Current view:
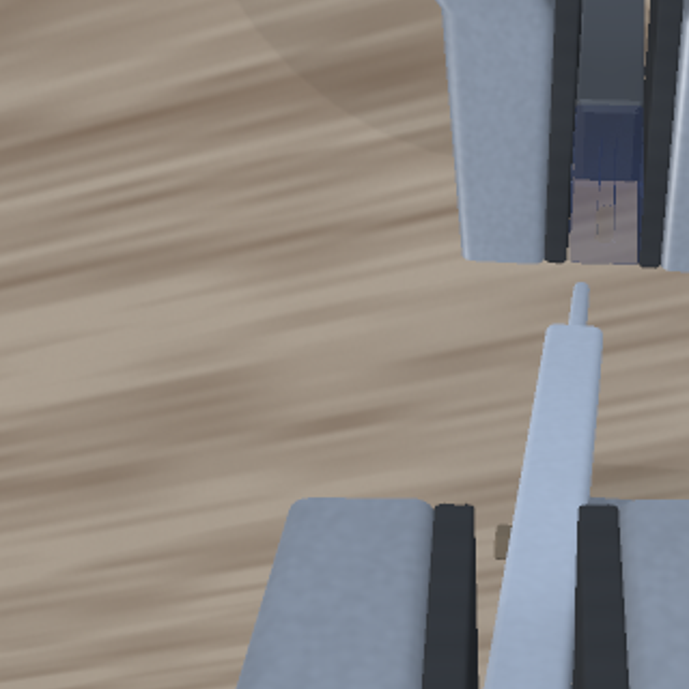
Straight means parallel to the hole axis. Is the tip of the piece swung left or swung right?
It's swung right.
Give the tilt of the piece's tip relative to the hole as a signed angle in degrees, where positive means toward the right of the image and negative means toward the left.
+2°
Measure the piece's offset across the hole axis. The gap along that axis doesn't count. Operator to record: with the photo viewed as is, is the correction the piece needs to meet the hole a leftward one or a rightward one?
Rightward
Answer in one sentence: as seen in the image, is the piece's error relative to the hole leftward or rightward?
Its error is leftward.
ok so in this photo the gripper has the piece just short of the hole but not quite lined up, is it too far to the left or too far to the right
too far to the left
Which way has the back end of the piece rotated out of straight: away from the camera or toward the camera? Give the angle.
Toward the camera, 15°
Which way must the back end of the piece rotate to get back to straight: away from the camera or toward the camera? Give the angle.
Away from the camera, 15°
